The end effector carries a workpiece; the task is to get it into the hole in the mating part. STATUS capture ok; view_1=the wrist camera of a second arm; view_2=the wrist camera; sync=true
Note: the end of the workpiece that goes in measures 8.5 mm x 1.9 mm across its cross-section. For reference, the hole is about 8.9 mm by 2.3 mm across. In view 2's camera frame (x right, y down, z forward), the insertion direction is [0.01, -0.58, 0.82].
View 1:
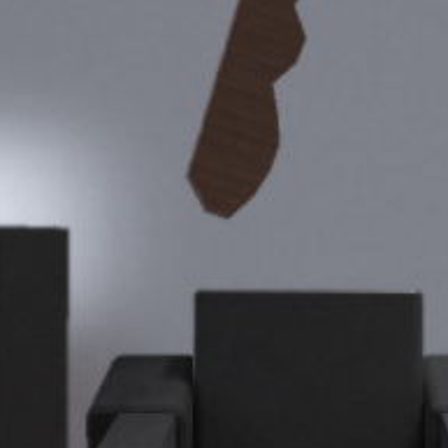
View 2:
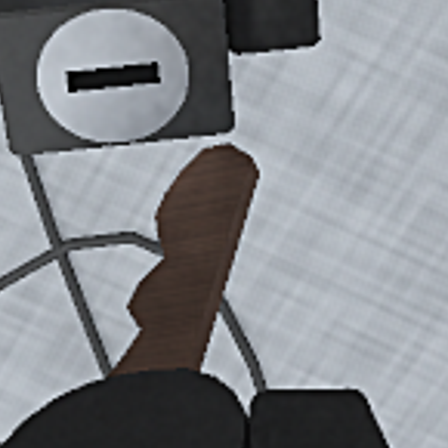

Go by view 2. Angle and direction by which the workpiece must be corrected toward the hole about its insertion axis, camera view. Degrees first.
17° clockwise
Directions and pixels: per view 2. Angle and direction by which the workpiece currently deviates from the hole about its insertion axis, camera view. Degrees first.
17° counterclockwise
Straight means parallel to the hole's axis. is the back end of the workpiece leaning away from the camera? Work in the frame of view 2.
yes
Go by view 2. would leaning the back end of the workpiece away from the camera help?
no
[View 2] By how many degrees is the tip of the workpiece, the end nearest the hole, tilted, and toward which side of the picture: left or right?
15° to the right
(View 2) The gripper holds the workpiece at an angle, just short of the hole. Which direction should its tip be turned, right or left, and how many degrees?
Left, 15 degrees
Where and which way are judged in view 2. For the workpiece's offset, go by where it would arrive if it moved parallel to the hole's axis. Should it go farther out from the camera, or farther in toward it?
Farther in toward the camera, 3.8 mm.
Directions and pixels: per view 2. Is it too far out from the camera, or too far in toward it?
Too far out from the camera, 3.8 mm.
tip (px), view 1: (218, 214)
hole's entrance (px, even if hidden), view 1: (308, 294)
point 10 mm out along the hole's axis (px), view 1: (308, 196)
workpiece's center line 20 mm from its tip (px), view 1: (268, 40)
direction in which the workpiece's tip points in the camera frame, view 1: [-0.26, 0.95, -0.19]
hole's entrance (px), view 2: (112, 77)
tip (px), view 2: (220, 153)
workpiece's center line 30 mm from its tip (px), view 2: (146, 380)
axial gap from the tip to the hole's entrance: 8.7 mm
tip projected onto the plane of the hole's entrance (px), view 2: (216, 106)
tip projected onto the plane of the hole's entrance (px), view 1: (217, 296)
